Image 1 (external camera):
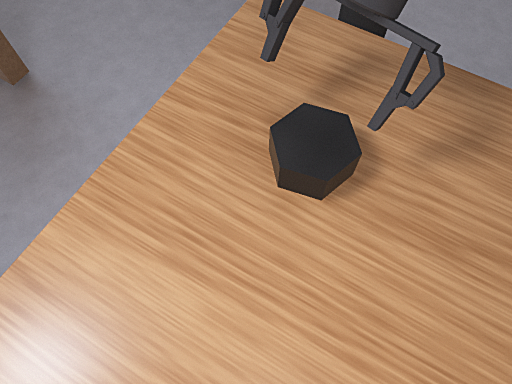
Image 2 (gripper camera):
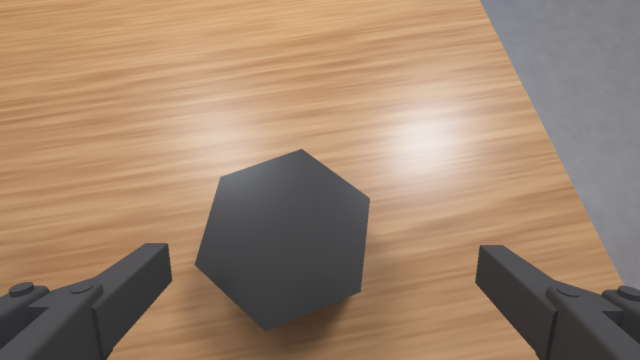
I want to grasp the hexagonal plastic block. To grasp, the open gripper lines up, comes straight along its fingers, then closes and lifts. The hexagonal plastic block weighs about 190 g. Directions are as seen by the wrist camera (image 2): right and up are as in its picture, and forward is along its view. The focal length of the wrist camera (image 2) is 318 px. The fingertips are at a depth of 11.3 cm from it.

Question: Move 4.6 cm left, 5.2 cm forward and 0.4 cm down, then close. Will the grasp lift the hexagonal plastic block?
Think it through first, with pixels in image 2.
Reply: Open fingertips: (128, 243) and (338, 245)
Their height above the table: 2.7 cm
Way in: a finger hits the hexagonal plastic block at (357, 279).
Answer: No
